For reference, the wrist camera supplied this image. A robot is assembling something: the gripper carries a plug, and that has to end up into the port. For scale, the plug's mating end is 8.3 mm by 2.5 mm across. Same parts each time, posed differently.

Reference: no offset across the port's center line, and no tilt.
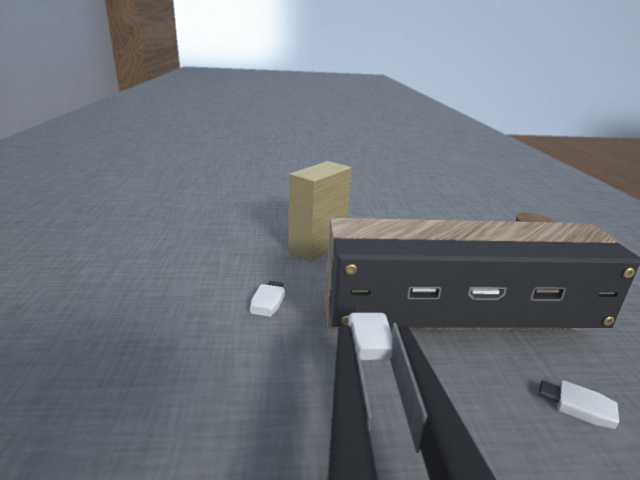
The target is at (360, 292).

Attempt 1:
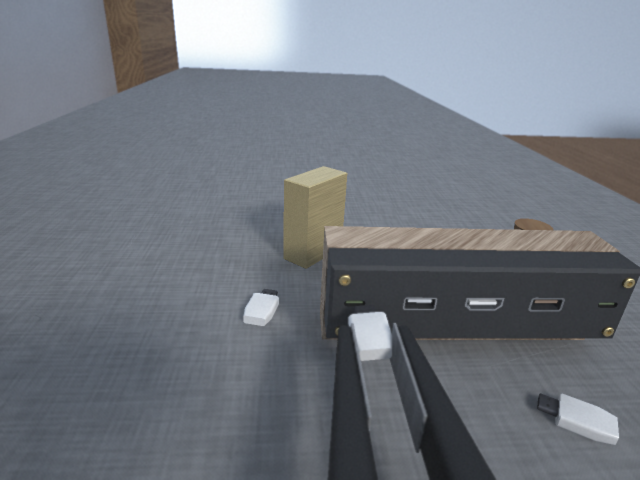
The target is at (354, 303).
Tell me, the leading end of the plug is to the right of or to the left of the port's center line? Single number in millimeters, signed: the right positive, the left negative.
3.3
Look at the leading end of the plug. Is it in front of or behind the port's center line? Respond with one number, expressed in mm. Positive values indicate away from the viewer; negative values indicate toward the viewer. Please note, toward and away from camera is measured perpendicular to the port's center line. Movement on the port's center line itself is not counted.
-1.2
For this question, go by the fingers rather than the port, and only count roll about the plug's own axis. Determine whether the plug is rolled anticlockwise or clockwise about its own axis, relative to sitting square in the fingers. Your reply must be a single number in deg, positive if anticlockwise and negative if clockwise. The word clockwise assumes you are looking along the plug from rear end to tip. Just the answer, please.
6
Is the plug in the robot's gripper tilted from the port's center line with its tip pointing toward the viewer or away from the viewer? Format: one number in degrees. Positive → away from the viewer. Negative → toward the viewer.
0

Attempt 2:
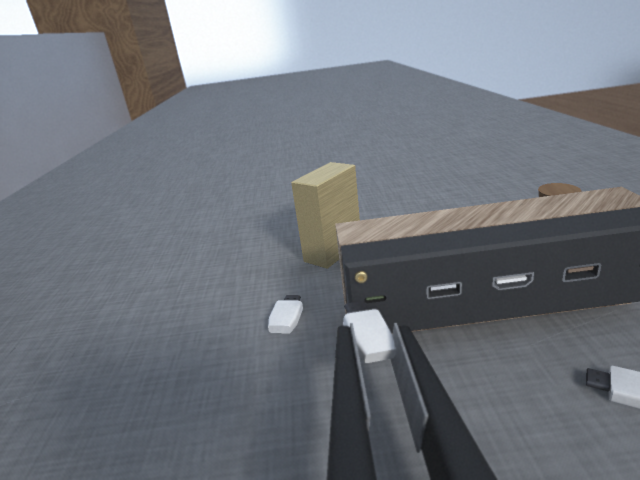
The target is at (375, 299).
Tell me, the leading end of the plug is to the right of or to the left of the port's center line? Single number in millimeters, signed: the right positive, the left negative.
-8.3
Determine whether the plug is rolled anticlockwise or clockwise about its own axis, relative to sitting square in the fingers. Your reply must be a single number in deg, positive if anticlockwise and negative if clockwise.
-1
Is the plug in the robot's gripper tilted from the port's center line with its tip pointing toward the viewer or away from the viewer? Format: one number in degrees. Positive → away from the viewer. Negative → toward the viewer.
-10

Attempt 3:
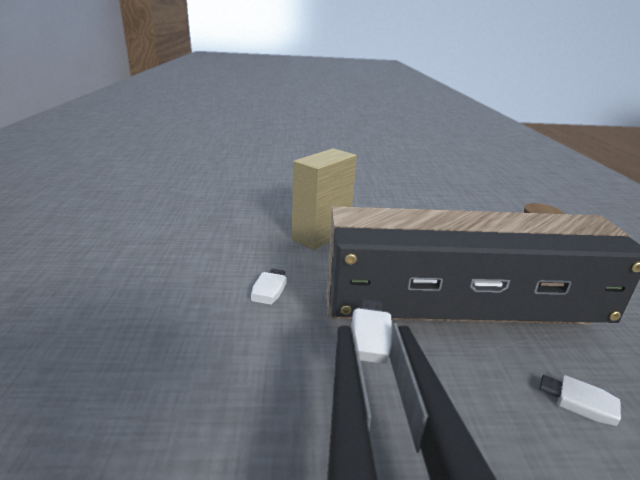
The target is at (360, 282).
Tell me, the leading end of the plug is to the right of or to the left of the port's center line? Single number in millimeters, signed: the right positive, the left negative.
2.9
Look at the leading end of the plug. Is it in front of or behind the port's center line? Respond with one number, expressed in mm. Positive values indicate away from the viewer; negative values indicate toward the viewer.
2.3
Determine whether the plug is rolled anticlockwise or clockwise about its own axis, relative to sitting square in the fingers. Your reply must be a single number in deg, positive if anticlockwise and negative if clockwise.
-2
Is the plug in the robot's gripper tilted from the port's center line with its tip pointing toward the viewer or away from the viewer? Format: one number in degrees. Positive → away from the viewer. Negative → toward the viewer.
-5

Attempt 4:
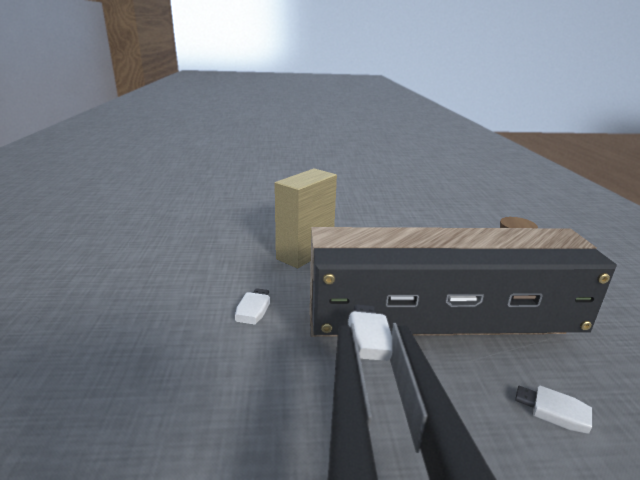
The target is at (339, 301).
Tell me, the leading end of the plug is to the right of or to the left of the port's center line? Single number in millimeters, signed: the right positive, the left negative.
9.3
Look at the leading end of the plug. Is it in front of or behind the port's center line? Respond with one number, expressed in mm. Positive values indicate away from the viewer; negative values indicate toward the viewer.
-3.4
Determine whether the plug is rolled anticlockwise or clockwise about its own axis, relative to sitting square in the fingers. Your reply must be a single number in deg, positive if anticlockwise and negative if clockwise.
-7
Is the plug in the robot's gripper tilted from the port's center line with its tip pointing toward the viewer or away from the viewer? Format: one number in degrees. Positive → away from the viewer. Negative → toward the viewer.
0
